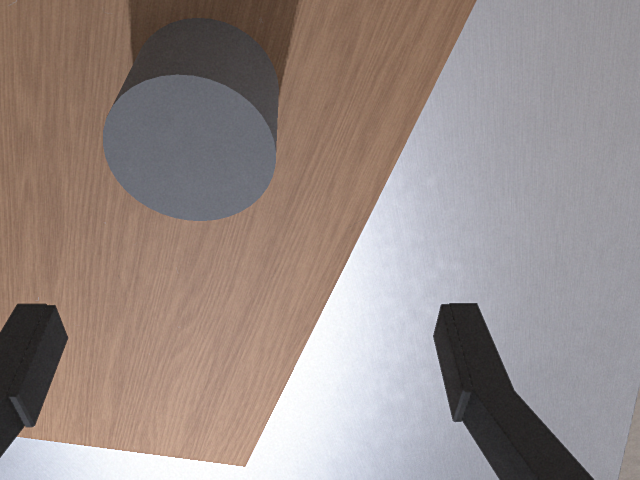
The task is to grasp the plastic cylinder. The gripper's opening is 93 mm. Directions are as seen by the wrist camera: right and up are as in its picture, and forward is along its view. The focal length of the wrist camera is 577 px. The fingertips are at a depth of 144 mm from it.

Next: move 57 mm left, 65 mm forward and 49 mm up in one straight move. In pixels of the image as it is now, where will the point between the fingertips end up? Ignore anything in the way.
(116, 159)

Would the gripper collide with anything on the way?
Yes.

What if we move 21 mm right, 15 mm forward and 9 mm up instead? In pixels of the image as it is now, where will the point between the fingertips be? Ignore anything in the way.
(336, 278)

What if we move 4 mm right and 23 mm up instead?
(266, 229)

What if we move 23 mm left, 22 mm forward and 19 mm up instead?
(181, 245)

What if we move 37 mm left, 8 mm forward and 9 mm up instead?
(114, 282)

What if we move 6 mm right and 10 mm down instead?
(276, 359)

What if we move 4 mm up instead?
(252, 304)

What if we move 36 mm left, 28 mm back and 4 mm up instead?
(60, 319)

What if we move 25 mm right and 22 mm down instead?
(354, 409)
